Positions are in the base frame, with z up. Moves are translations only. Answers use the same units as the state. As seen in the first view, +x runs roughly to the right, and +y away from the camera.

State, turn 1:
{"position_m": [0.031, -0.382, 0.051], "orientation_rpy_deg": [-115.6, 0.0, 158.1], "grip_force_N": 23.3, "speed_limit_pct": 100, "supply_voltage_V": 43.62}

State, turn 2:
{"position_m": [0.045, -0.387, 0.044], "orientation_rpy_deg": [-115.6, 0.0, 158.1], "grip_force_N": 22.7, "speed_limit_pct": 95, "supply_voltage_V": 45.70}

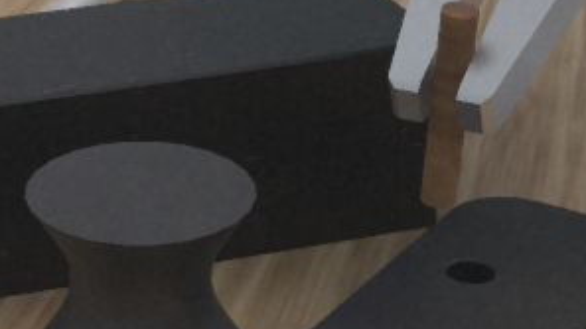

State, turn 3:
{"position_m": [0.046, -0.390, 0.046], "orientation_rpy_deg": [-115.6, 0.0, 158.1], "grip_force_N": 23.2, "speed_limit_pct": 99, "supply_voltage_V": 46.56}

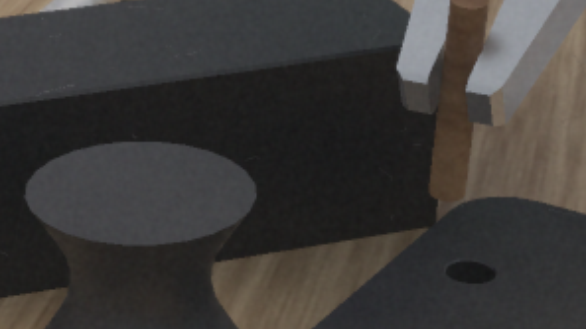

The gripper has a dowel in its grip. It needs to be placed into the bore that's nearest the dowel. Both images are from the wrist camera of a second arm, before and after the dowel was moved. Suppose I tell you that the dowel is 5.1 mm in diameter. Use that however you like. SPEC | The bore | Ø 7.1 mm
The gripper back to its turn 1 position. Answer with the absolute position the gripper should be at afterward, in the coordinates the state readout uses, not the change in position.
[0.031, -0.382, 0.051]
